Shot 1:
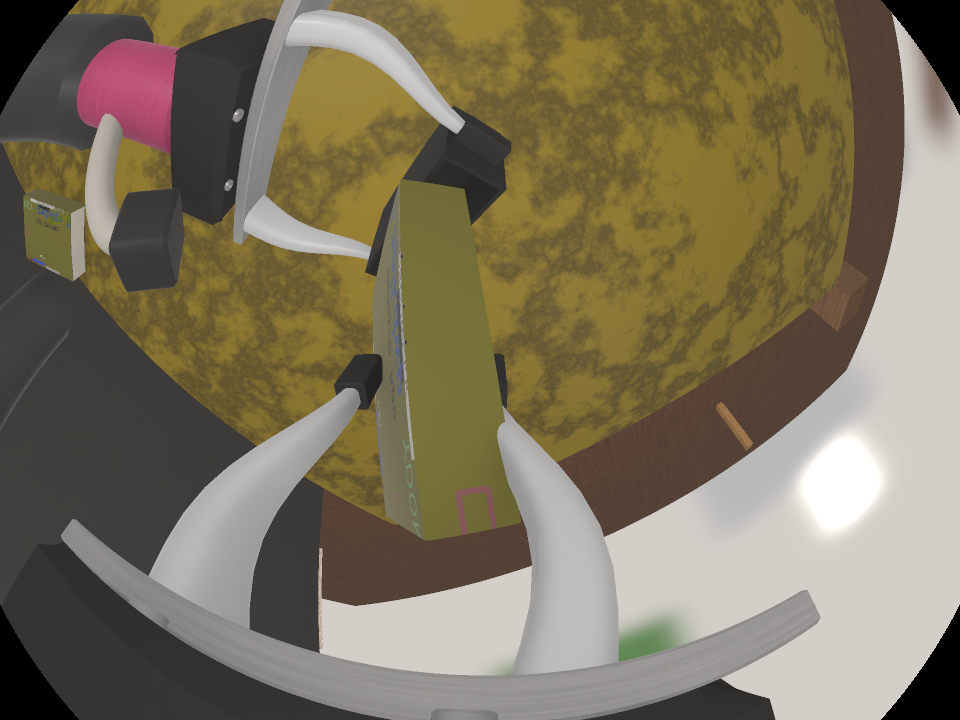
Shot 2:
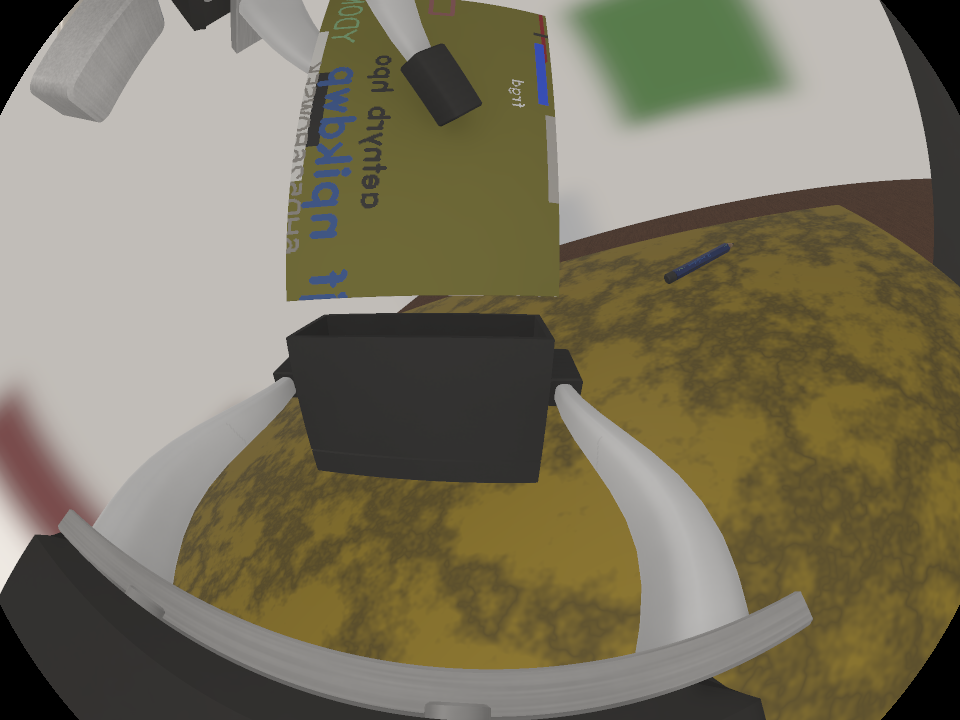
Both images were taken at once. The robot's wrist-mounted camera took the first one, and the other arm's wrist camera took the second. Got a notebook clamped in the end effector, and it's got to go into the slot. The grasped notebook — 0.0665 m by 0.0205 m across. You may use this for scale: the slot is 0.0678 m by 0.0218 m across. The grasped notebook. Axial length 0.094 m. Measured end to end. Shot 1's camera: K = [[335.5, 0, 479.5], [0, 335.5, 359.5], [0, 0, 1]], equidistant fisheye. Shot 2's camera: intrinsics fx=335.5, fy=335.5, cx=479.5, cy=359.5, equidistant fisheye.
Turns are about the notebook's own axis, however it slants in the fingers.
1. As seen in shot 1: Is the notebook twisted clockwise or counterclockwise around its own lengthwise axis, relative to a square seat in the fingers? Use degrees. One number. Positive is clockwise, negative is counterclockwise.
+23
